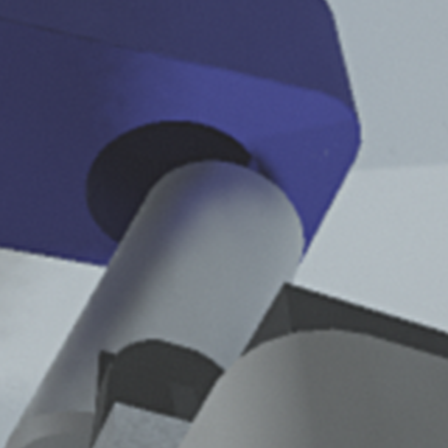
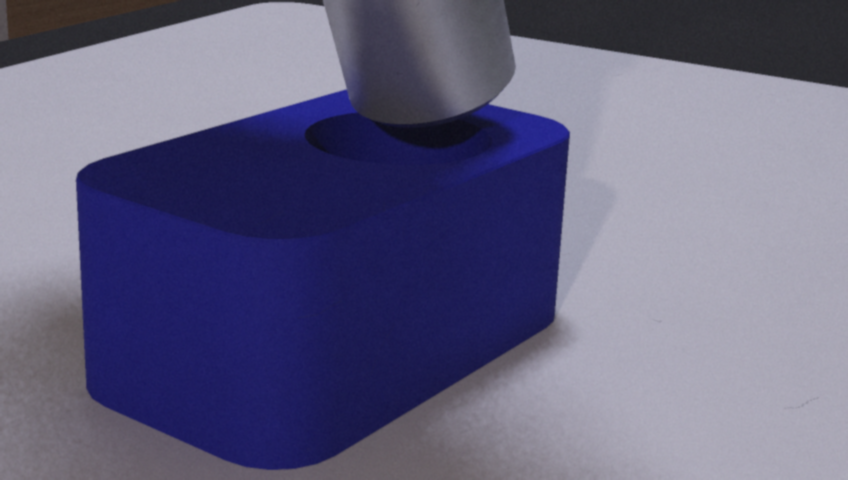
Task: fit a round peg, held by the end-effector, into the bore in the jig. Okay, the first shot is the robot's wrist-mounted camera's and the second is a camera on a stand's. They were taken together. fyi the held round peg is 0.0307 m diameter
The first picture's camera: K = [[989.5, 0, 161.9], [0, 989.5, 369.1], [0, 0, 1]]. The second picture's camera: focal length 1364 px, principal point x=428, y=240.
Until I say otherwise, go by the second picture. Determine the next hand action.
Swing the round peg's tail end 13.9° to the right and 14.0° away from the viewer, pivoting on its leading end. Move the round peg 0.60 cm to the left and 0.76 cm toward the viewer. Then slide it straight in.
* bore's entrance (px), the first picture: x=173, y=193
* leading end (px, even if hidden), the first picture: x=223, y=229
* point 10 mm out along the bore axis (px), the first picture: x=174, y=229
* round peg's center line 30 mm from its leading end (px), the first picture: x=180, y=327
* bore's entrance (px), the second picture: x=398, y=136
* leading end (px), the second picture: x=434, y=88
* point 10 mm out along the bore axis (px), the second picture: x=400, y=81
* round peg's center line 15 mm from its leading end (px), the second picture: x=417, y=14
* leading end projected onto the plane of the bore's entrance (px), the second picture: x=432, y=125
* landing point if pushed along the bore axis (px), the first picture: x=221, y=205
